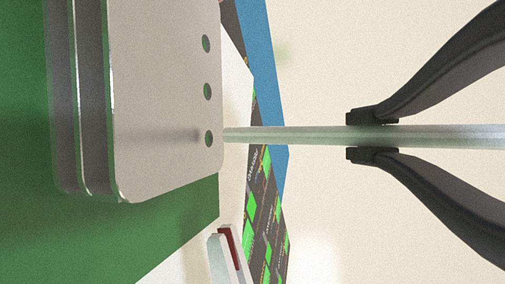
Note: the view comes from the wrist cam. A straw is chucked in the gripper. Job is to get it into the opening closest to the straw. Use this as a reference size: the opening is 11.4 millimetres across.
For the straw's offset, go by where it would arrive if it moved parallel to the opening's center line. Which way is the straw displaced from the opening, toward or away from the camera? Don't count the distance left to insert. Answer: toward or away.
away
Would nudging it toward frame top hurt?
Yes
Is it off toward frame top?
Yes
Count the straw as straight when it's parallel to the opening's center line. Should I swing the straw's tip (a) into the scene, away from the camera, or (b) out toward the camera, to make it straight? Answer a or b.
b
